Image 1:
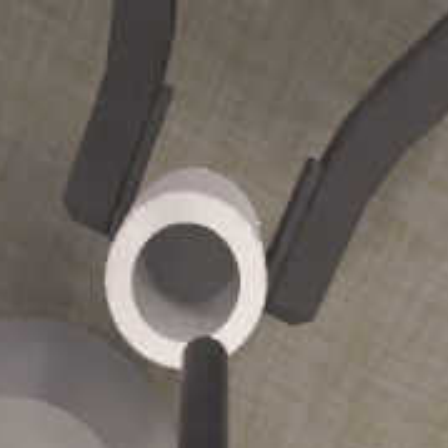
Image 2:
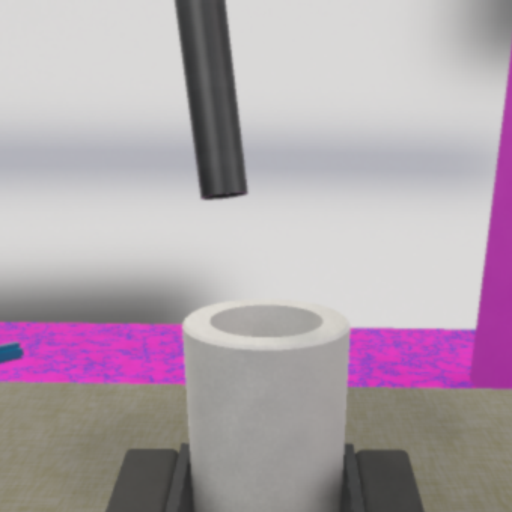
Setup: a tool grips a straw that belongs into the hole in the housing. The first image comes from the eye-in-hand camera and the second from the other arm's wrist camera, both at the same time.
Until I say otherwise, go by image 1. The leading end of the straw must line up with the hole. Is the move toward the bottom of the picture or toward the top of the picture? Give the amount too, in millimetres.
up, 6.4 mm
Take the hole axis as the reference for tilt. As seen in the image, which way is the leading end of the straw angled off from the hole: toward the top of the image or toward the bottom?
top
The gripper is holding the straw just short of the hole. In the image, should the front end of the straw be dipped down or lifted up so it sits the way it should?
down
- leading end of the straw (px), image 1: (204, 359)
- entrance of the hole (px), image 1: (185, 283)
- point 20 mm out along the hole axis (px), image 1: (180, 311)
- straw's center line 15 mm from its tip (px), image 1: (203, 422)
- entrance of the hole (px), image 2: (266, 320)
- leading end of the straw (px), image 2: (224, 196)
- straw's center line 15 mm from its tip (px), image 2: (206, 54)
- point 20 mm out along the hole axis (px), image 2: (265, 139)
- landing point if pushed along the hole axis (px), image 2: (227, 309)
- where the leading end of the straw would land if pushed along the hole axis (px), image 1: (206, 337)
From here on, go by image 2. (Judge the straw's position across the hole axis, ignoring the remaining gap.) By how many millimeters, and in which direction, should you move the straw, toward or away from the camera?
5.0 mm toward the camera
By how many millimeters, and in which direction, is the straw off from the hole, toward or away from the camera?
5.0 mm away from the camera
